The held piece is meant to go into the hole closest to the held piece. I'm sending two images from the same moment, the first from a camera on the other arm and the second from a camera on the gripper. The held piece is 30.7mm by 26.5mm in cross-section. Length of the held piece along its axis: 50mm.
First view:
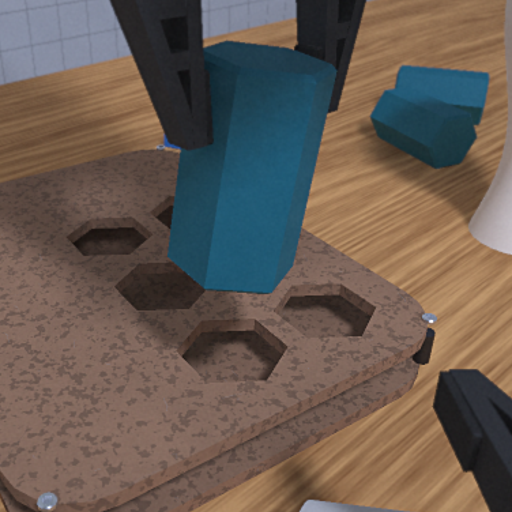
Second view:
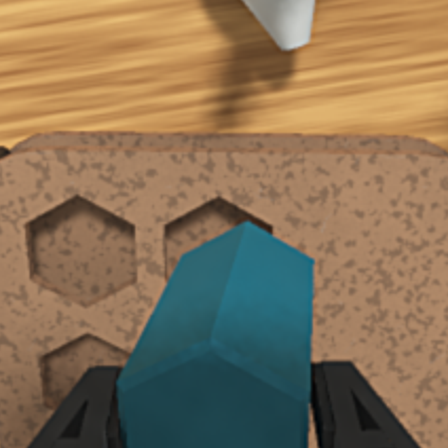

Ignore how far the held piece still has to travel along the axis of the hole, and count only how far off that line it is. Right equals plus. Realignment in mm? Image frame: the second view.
-6.4 mm
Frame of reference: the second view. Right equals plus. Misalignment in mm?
6.4 mm
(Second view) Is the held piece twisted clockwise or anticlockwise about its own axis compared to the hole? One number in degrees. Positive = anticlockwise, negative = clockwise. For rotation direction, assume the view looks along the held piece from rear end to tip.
2
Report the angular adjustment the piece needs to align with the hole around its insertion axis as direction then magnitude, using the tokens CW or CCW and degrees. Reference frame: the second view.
CW 2
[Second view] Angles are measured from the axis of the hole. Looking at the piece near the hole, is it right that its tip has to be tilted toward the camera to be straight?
Yes
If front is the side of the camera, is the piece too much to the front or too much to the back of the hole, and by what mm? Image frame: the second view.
Too much to the front, 6.5 mm.
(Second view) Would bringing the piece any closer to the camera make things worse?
Yes
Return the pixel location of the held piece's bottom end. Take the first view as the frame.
(230, 265)
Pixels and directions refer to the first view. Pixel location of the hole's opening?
(232, 348)
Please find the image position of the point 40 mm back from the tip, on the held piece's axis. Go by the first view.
(258, 102)
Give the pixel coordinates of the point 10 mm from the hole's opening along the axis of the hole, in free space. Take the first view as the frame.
(232, 319)
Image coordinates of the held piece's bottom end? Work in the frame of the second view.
(248, 289)
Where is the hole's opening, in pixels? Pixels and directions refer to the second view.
(218, 254)
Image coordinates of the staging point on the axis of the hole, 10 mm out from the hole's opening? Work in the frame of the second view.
(218, 271)
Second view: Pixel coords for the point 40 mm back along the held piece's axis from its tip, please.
(221, 400)
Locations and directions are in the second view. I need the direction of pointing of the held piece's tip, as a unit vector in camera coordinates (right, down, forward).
[0.12, -0.35, 0.93]
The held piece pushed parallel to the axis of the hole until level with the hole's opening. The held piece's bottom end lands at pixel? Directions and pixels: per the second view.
(243, 229)
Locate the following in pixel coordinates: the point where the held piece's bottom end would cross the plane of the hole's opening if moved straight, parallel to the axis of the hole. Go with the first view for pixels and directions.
(228, 370)
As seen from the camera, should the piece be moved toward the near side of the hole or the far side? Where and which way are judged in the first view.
far
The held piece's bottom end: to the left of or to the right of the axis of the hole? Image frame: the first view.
left
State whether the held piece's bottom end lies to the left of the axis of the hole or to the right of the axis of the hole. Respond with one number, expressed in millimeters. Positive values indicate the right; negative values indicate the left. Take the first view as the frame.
-1.0
